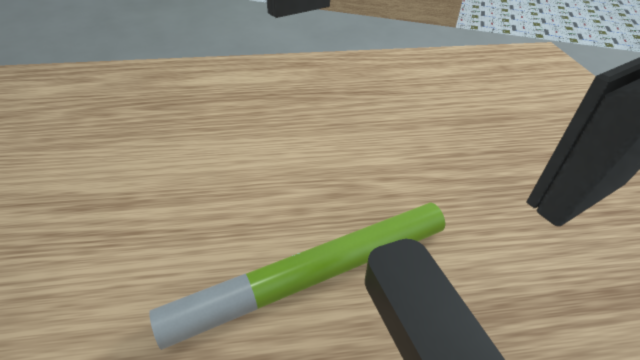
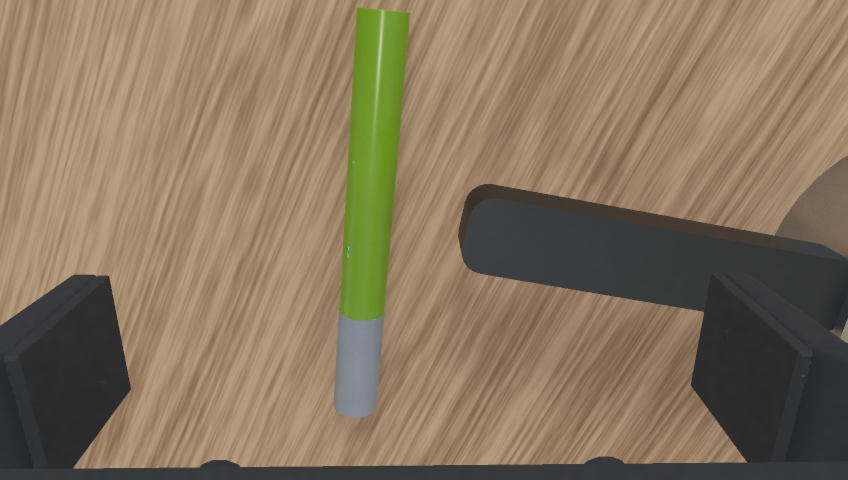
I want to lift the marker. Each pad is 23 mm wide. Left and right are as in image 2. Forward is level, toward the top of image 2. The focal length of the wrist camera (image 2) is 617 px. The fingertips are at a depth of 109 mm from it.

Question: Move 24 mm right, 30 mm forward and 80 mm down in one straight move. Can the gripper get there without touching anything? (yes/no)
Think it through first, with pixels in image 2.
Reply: Path of the gripper's tip: (413, 332) to (495, 96)
Height above the table: 108 mm to 28 mm
Nothing is in the way.
Answer: yes

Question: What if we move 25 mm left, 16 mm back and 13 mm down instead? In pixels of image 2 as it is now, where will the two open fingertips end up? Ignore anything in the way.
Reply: (37, 371) and (538, 368)

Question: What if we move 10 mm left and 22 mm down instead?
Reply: (122, 280) and (608, 279)

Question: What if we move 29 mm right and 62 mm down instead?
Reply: (332, 218) and (707, 218)

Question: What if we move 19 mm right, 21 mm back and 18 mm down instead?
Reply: (263, 376) and (732, 373)

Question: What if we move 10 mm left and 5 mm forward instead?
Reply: (59, 309) and (648, 306)

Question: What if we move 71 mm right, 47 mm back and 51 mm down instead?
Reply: (483, 389) and (842, 386)
